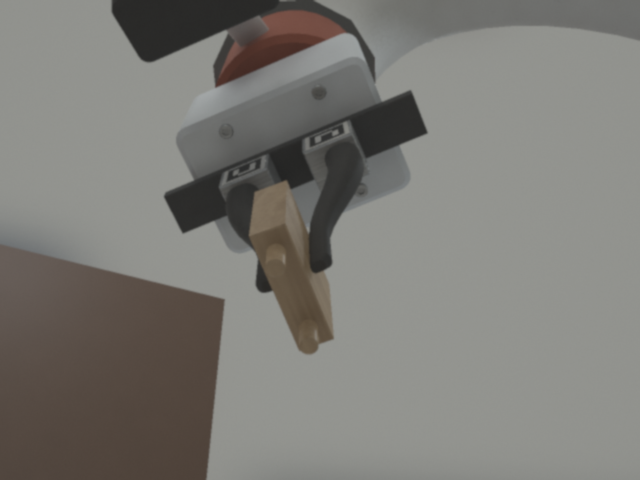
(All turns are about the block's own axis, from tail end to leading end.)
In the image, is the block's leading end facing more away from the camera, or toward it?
Toward
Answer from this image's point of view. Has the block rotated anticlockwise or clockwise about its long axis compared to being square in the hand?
Clockwise
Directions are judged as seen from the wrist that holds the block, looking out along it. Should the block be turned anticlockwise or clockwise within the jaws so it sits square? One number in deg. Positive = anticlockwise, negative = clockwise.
-2
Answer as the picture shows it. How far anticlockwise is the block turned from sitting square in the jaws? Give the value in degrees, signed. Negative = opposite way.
-2
